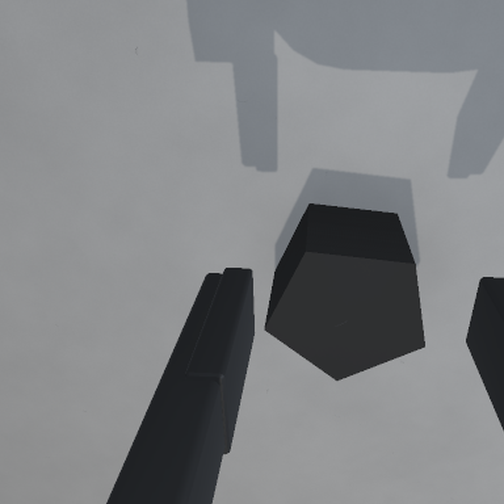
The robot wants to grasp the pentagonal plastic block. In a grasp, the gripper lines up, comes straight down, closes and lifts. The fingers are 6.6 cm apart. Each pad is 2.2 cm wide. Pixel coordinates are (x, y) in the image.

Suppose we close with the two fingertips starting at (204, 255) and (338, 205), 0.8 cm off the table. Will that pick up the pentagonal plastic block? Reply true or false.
false
